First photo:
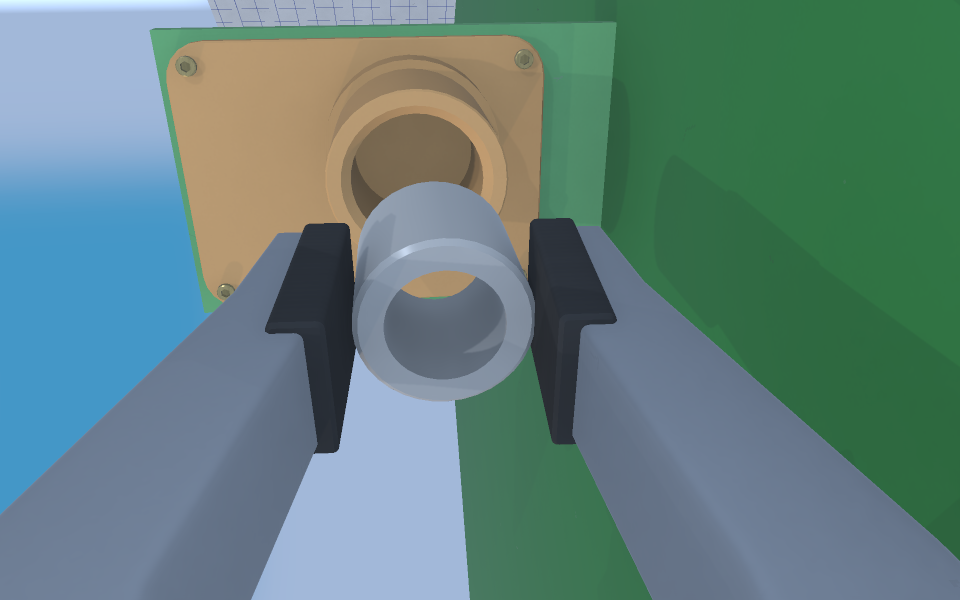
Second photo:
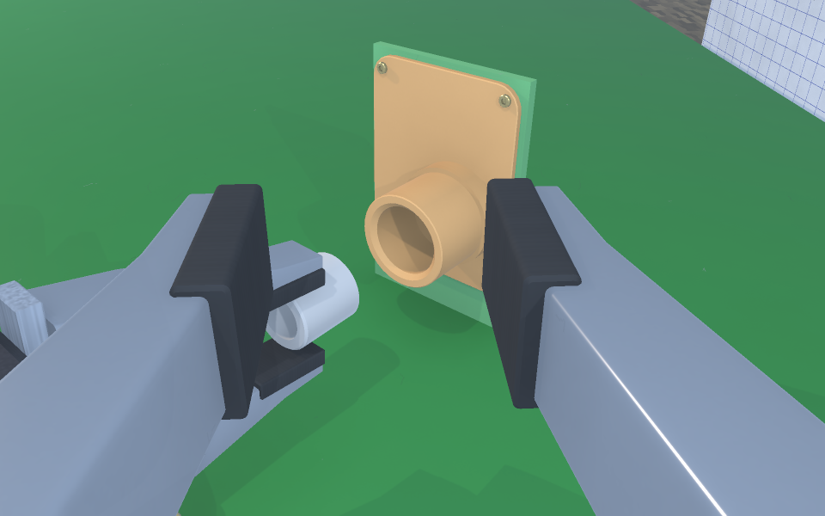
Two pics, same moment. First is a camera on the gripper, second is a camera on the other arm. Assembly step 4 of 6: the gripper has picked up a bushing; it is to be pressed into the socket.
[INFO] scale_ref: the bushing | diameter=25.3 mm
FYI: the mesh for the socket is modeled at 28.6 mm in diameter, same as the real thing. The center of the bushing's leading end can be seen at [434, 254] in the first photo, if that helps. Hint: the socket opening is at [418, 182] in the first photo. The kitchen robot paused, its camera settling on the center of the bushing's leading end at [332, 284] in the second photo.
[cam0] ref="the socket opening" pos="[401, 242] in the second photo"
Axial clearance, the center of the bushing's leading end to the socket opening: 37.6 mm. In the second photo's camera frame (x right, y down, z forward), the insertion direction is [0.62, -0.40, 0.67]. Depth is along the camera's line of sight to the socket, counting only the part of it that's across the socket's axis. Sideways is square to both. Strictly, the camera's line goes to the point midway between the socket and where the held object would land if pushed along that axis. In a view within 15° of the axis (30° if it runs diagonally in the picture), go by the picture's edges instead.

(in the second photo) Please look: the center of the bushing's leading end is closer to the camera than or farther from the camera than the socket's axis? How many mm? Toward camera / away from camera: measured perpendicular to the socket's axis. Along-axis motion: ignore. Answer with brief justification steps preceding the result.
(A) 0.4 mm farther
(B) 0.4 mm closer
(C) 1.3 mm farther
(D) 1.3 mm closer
The second photo: leading end at [332, 284], socket at [401, 242]
The first photo: leading end at [434, 254], socket at [418, 182]
Let g be the gap along the axis, d the offset away from the second photo's camera, and s the offset downward in the second photo
s ≈ 0.1 mm
In the second photo it looks 28.7 mm out along the axis: 0.74 g + 0.67 d = 28.7
In the first photo it looks 0.9 mm across the axis (right is positive): 0.61 d + 0.79 s = 0.9
Solving: g = 37.6 mm, d = 1.3 mm
Answer: C
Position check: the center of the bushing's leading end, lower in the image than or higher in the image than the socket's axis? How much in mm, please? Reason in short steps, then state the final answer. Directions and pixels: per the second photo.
Leading end at [332, 284], socket at [401, 242]
Gap along the axis ≈ 37.6 mm
Pushed straight in, it lands at [399, 244]
Its miss has a component of 0.3 px down in the image
Scale that way ≈ 2.57 px/mm
Offset = 0.3 / 2.57 = 0.1 mm
Answer: Lower, 0.1 mm
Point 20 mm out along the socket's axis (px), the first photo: [422, 214]
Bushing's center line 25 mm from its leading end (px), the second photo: [280, 316]
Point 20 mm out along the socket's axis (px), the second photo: [367, 263]
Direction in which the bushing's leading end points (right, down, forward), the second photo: [0.62, -0.40, 0.67]
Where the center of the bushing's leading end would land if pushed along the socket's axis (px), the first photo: [423, 186]
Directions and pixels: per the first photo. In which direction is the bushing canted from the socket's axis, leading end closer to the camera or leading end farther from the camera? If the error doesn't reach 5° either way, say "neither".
neither
